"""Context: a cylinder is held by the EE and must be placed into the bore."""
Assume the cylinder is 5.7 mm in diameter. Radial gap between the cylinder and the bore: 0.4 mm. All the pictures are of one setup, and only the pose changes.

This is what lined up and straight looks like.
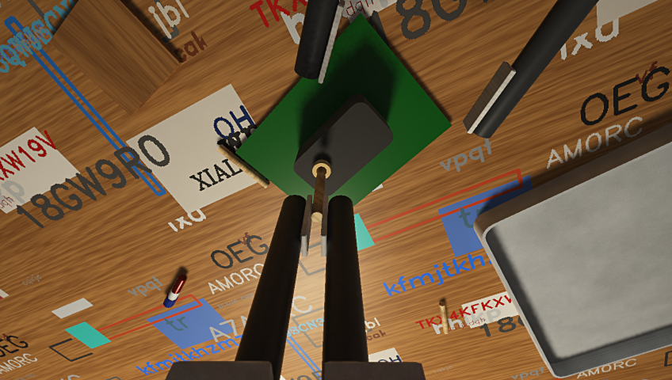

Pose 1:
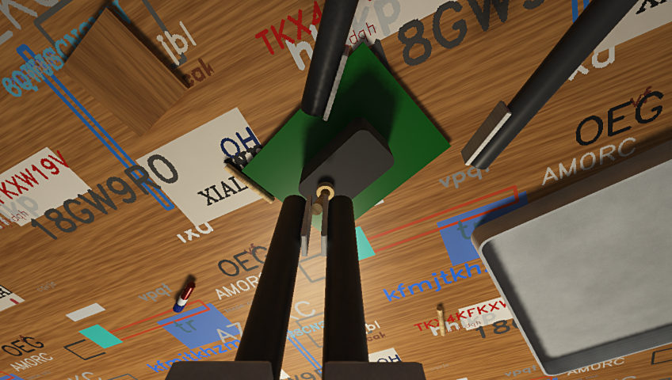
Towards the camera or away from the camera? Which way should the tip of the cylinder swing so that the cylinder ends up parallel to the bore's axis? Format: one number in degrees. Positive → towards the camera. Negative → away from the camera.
25
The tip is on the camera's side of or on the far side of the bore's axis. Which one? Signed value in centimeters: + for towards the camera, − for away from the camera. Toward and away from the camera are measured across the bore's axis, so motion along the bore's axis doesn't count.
0.33
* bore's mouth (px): (325, 193)
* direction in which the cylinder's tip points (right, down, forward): [0.03, -0.09, 1.00]

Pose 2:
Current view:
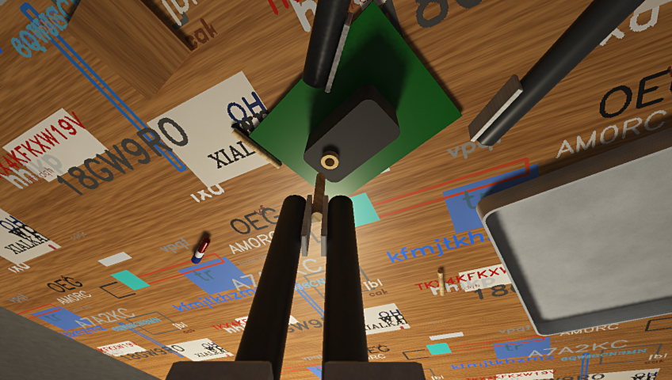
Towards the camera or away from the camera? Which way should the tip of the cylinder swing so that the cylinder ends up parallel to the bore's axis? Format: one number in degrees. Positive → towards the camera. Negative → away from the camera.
11
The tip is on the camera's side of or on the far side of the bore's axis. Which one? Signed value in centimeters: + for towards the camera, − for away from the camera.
0.20
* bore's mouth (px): (329, 162)
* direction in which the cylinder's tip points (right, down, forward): [0.00, -0.48, 0.88]

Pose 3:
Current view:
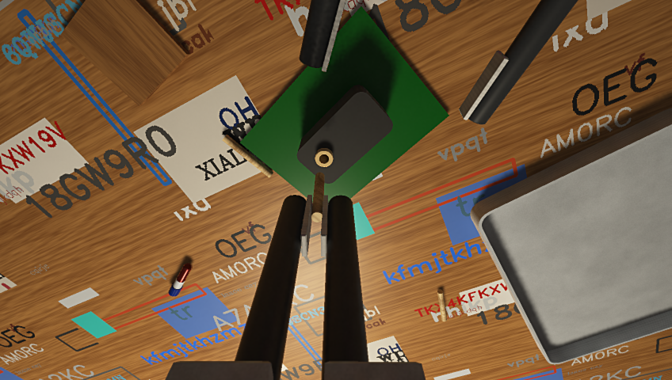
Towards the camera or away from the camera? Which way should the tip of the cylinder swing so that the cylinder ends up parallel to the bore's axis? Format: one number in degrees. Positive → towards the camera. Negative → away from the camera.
0
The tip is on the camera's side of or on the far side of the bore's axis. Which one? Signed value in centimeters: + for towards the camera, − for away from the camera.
-0.39
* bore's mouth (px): (324, 158)
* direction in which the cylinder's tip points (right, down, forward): [-0.02, -0.48, 0.88]

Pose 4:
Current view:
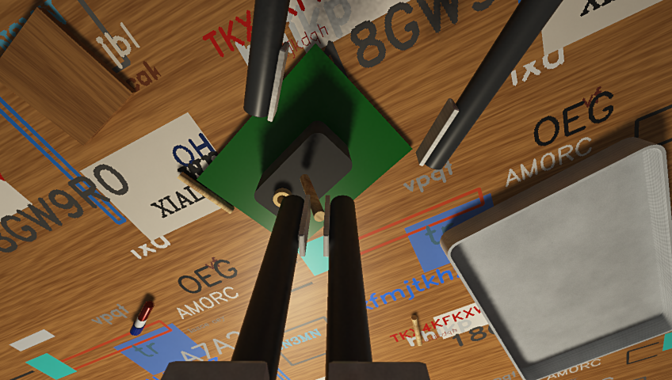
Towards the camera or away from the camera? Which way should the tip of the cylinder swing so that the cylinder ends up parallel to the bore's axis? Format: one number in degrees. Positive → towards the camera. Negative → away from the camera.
3
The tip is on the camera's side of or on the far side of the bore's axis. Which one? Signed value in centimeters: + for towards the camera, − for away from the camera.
1.78
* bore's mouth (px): (282, 199)
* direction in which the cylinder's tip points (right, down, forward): [-0.26, -0.45, 0.86]
